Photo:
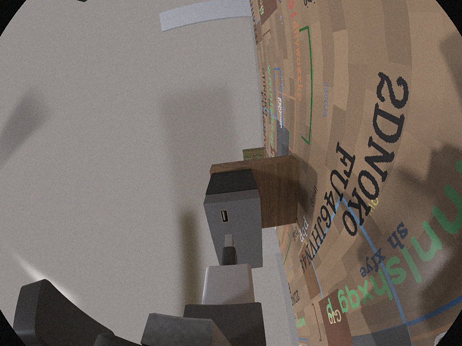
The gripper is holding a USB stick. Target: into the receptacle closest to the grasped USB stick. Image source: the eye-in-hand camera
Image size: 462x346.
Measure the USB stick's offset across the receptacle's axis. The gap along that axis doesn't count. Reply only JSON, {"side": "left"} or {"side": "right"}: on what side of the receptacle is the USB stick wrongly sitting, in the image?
{"side": "right"}
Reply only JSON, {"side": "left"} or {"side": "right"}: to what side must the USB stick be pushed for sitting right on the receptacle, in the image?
{"side": "left"}
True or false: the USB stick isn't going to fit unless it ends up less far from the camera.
False
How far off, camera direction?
10.0 mm too close to the camera.
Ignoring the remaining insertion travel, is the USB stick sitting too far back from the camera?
No.
